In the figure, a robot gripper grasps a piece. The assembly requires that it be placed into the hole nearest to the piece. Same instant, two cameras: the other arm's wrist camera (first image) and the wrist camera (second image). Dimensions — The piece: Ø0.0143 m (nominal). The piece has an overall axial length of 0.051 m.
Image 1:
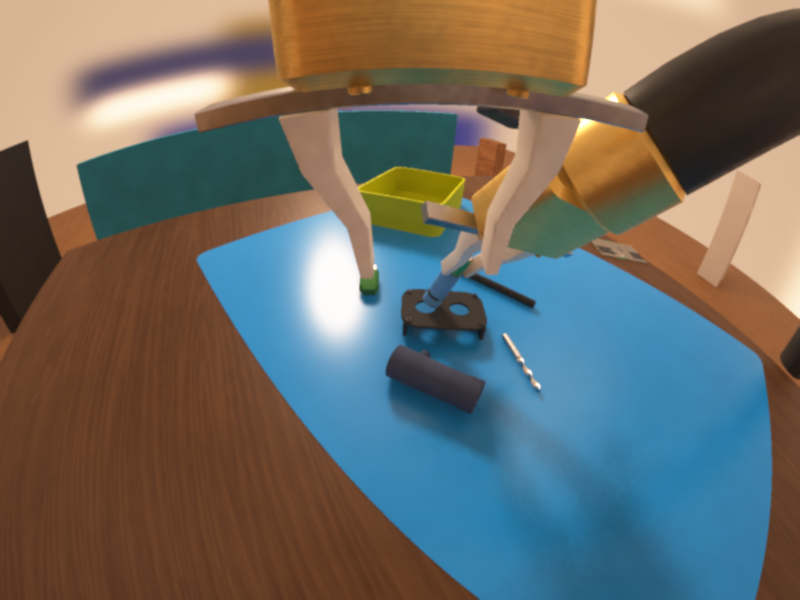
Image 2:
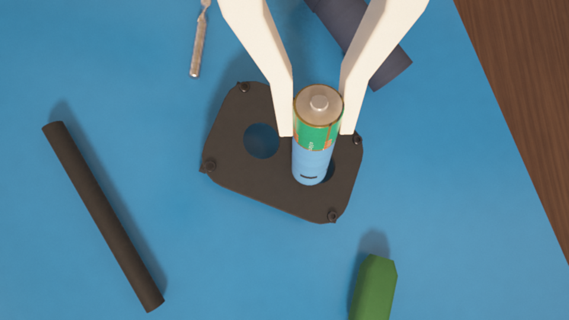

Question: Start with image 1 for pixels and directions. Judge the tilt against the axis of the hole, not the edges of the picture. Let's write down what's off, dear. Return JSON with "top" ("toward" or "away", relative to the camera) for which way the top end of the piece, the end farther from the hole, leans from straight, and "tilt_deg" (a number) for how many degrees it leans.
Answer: {"top": "toward", "tilt_deg": 5.4}

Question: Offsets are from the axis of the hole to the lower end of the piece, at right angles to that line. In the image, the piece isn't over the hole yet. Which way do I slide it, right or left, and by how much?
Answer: Left, 3.6 mm

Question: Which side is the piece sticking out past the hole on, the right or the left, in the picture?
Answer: right

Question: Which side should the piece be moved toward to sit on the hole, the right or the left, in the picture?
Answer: left

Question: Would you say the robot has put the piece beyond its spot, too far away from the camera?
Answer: Yes

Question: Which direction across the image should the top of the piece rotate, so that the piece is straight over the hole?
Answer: Left
